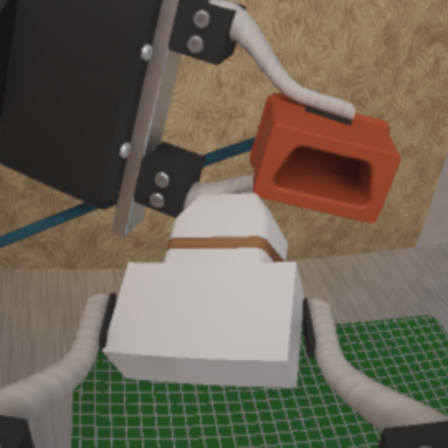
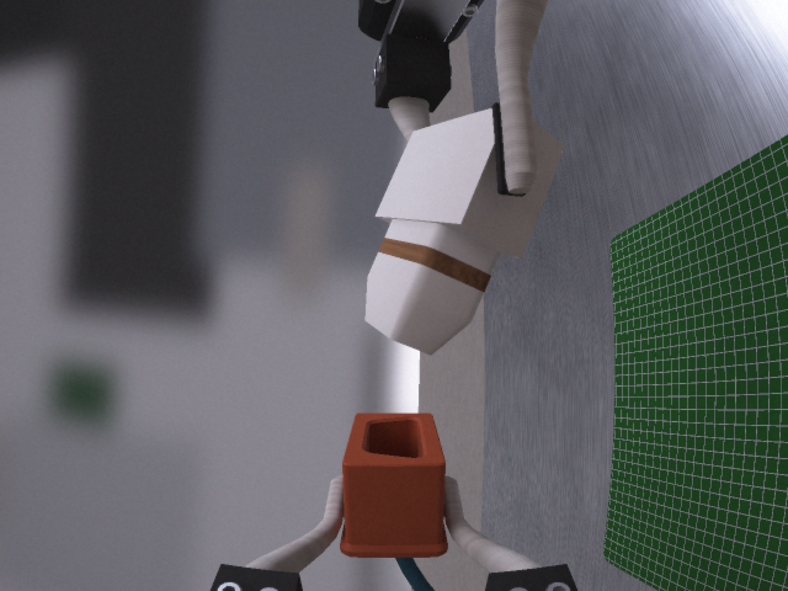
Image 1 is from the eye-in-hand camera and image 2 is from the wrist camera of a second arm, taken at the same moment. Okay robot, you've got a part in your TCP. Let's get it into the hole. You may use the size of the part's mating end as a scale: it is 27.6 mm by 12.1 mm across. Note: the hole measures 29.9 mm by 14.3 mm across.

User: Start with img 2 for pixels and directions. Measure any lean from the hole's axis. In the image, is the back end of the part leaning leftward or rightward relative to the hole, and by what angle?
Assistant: Rightward, 23°

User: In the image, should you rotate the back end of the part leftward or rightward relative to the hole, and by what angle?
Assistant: Leftward, 23°

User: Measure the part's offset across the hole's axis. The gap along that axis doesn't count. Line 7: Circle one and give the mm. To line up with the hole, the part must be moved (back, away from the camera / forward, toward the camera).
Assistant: Back, away from the camera, 27.6 mm

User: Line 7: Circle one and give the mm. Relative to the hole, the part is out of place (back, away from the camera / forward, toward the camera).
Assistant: Forward, toward the camera, 27.6 mm

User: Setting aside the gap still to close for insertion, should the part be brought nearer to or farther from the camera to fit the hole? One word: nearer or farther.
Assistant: farther
